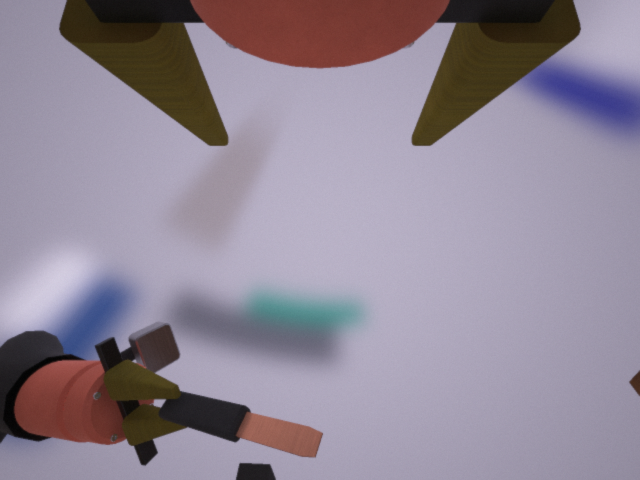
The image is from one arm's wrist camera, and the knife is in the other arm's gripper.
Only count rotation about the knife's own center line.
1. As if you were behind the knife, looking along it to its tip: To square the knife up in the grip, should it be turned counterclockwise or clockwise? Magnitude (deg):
counterclockwise, 26.9°
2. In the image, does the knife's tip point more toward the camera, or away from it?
toward
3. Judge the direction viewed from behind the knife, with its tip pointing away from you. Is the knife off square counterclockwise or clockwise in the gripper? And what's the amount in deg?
clockwise, 26.9°
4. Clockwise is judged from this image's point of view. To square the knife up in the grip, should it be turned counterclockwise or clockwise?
clockwise
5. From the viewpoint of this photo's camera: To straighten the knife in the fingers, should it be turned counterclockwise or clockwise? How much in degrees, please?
clockwise, 26.9°
